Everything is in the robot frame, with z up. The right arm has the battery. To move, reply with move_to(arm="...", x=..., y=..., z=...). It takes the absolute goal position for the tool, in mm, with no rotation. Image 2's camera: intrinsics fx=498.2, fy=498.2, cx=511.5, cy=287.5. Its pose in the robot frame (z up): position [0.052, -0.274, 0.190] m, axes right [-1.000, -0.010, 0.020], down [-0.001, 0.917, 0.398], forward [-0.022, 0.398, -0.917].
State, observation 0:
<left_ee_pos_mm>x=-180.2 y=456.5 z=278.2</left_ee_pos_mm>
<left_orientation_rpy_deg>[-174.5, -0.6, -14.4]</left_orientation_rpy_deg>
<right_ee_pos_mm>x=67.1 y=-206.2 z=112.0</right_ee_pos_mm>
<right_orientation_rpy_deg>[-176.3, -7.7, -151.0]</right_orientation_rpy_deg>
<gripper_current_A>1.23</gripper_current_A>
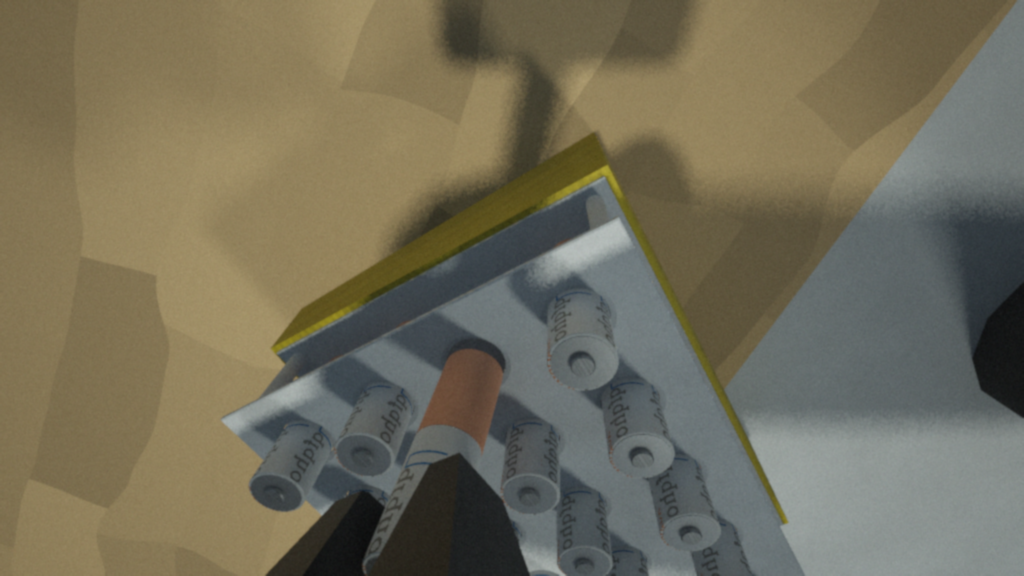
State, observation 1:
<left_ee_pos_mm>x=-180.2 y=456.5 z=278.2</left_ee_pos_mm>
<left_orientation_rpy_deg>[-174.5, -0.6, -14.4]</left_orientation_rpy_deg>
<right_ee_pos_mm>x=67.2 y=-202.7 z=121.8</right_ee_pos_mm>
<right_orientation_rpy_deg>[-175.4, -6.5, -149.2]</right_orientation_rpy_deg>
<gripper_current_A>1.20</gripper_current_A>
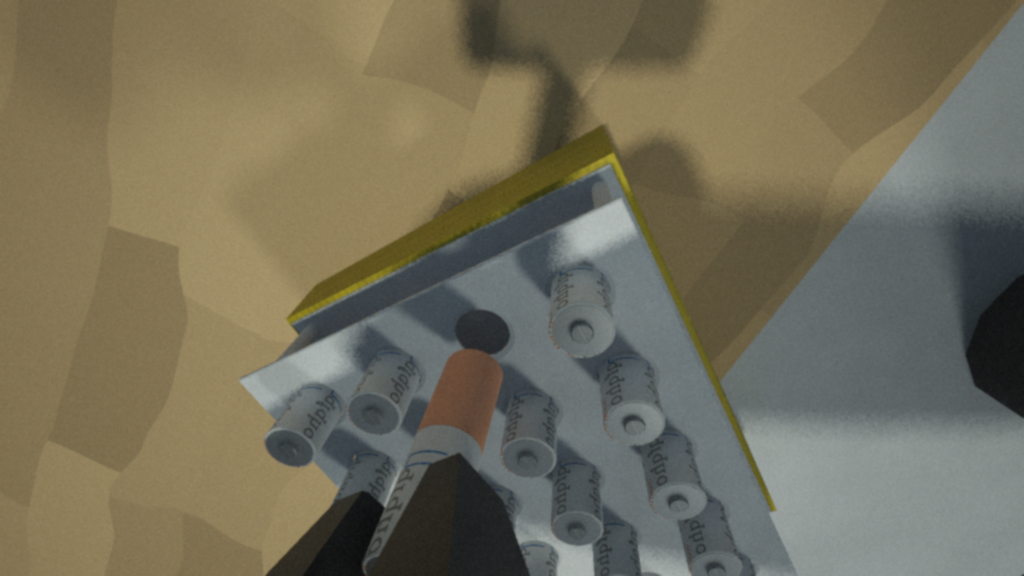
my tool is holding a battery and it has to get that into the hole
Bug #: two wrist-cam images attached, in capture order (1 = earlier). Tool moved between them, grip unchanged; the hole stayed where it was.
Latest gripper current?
1.20 A
